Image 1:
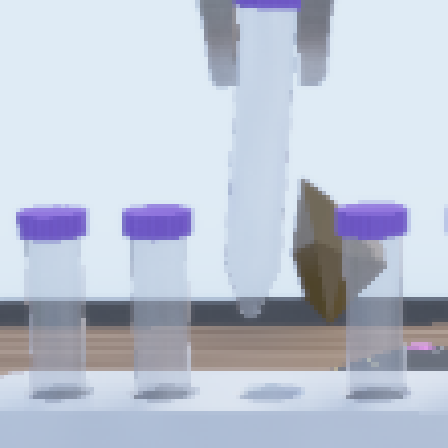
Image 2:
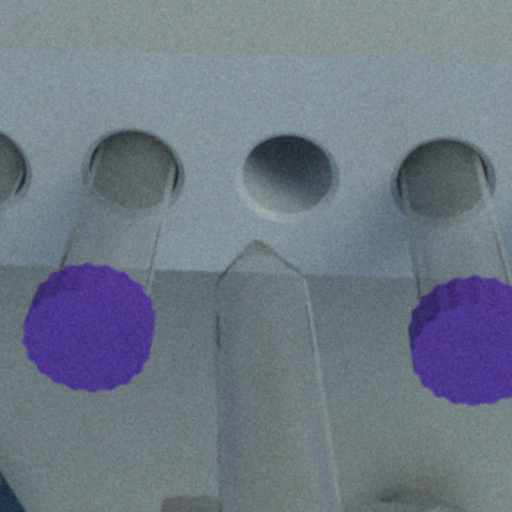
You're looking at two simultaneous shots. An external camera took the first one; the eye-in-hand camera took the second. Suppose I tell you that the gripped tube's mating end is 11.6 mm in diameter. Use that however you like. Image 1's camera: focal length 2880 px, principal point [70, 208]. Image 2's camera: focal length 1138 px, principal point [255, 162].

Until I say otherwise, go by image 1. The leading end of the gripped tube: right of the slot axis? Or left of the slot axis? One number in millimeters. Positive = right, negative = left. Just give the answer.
-4
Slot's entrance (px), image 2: [287, 178]
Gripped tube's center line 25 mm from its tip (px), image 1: [257, 194]
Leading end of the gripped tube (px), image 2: [256, 248]
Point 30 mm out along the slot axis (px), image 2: [282, 306]
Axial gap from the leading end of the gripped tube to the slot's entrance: 16 mm
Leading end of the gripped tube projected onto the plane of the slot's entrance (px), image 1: [251, 393]
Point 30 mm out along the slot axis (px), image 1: [265, 247]
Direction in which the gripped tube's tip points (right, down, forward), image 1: [-0.05, 0.98, 0.18]
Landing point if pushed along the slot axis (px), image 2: [261, 184]
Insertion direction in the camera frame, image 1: [0.04, 0.98, 0.18]
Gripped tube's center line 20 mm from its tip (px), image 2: [265, 345]
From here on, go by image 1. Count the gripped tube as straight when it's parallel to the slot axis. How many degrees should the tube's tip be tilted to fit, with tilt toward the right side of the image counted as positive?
5°
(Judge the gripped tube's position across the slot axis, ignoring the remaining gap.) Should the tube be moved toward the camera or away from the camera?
away from the camera
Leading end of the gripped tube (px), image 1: [248, 315]
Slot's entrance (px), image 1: [269, 392]
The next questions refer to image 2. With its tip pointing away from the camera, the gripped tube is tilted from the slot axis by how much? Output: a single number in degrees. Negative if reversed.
1
